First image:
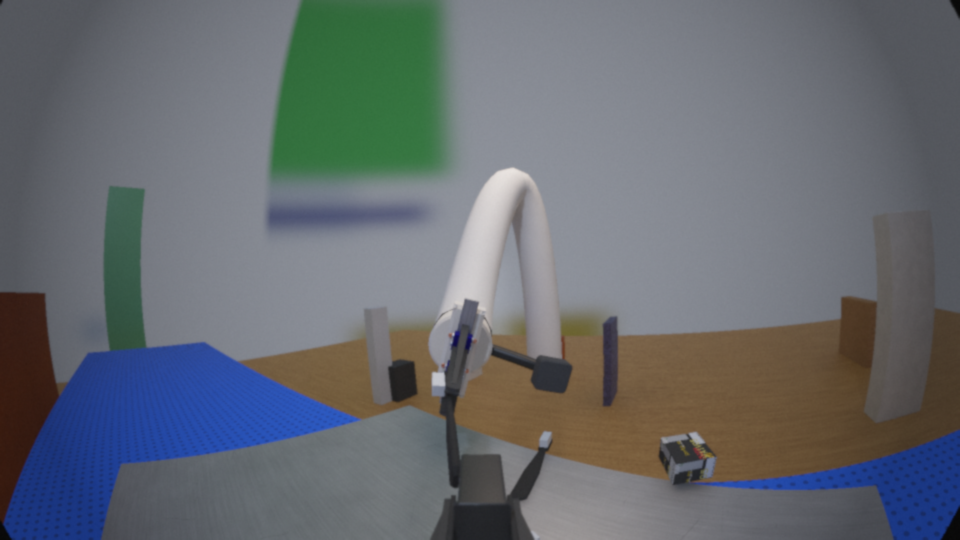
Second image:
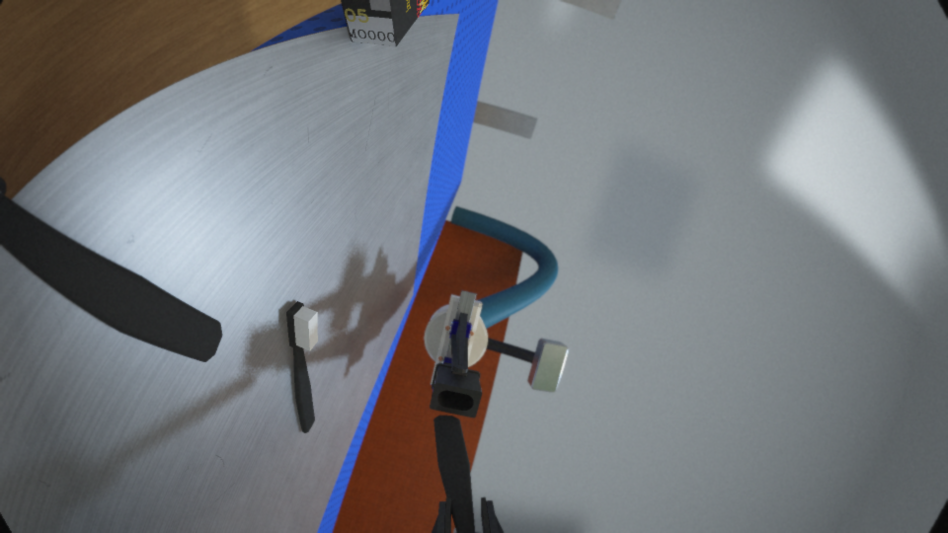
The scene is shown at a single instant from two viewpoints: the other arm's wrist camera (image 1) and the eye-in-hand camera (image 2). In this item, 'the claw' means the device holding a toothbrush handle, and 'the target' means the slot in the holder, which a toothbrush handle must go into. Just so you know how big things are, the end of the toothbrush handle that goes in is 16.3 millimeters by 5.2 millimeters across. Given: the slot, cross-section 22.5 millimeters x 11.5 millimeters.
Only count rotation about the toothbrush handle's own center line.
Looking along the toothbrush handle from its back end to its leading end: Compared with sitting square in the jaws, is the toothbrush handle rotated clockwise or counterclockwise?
clockwise
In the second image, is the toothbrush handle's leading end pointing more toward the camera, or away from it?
away
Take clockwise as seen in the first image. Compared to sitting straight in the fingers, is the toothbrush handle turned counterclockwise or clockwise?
counterclockwise
